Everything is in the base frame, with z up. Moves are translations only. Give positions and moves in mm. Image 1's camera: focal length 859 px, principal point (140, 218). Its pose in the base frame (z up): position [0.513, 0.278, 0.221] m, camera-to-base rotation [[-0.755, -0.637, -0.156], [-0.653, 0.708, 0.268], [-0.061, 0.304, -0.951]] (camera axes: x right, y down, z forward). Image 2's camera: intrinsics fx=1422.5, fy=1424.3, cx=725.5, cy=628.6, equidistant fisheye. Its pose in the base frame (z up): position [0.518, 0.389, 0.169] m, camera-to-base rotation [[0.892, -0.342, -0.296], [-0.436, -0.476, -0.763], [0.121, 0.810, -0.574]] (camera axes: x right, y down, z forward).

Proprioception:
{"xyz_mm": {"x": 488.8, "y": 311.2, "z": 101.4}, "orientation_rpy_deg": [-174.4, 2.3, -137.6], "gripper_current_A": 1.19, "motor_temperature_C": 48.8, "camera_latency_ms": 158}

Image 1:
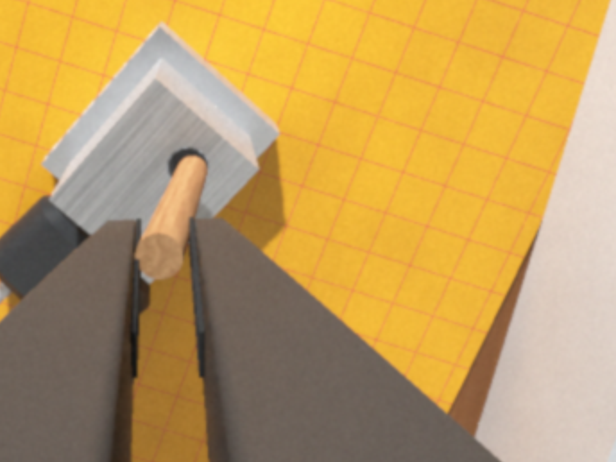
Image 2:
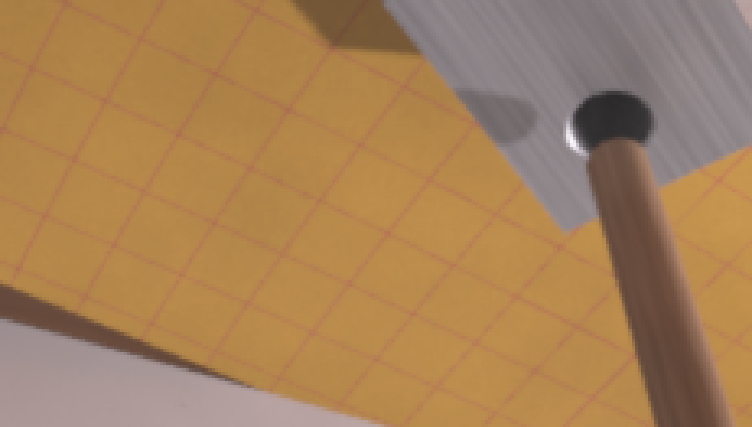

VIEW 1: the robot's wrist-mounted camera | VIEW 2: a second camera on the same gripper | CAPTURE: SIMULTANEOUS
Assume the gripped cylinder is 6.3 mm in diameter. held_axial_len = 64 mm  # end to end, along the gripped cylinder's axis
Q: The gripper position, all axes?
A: {"x": 488.8, "y": 311.2, "z": 101.4}
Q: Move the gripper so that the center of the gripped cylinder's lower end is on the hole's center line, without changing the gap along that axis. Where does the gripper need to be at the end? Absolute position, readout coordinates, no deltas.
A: {"x": 489.0, "y": 312.3, "z": 101.4}
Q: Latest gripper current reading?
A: 1.19 A
